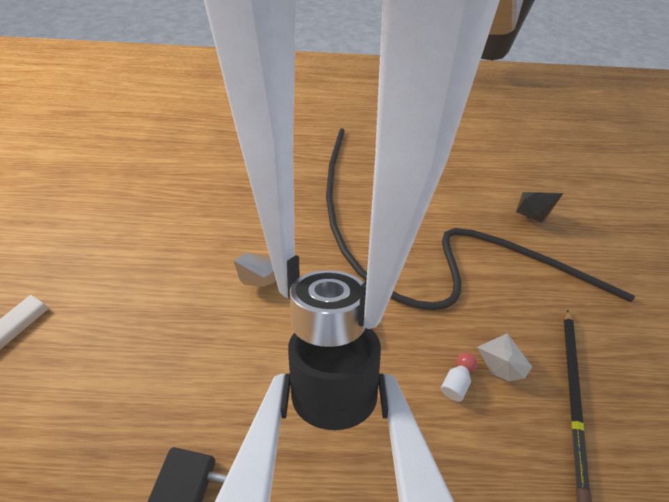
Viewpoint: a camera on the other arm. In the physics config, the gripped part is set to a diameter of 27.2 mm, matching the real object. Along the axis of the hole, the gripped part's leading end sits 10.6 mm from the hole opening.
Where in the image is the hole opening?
(334, 344)
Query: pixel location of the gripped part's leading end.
(328, 321)
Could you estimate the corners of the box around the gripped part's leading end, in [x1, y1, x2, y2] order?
[290, 299, 365, 346]
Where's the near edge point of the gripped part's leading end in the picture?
(328, 346)
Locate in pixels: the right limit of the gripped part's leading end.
(365, 321)
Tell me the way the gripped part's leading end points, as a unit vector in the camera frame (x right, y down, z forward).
[-0.03, 0.89, 0.45]
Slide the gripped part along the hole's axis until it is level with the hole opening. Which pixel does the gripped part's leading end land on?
(328, 343)
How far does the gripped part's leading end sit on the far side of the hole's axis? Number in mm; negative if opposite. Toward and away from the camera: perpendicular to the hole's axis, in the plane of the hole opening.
0
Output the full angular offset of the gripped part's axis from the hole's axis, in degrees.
1.6
